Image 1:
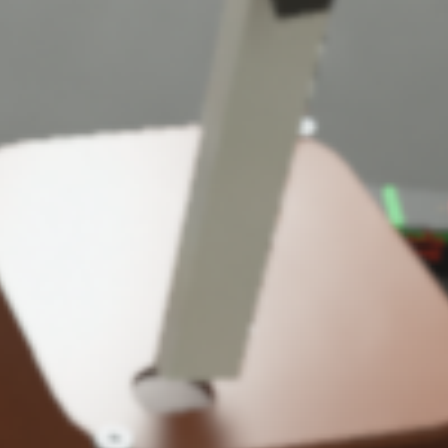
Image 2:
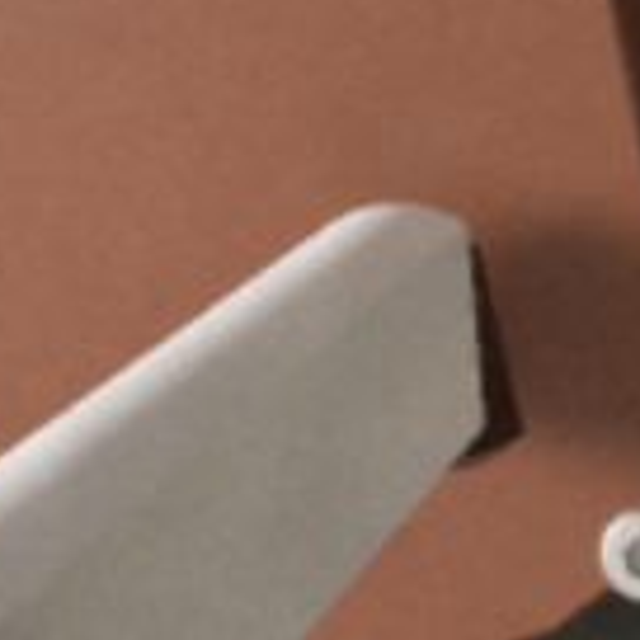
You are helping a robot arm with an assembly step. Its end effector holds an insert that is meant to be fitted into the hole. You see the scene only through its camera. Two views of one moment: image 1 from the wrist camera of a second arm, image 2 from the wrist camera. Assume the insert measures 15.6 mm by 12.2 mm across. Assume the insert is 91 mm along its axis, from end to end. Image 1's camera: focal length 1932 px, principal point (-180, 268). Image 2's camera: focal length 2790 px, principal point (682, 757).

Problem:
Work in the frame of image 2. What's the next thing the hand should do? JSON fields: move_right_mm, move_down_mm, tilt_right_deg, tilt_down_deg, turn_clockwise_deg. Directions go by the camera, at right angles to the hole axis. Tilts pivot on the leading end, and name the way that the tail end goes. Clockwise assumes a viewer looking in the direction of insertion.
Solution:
{"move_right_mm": 0.3, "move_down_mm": 3.2, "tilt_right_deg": 0, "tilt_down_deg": 0, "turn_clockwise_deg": -9}
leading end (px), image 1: (196, 366)
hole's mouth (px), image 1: (173, 391)
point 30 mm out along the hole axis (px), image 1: (202, 259)
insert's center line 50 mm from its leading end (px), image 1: (249, 131)
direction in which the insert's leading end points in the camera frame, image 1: [-0.05, 0.78, 0.62]
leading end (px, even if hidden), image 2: (408, 326)
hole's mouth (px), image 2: (435, 354)
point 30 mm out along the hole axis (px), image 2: (309, 480)
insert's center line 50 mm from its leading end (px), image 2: (147, 566)
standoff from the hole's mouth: 5.8 mm
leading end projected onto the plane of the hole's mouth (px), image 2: (430, 306)
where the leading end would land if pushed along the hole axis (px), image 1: (191, 391)
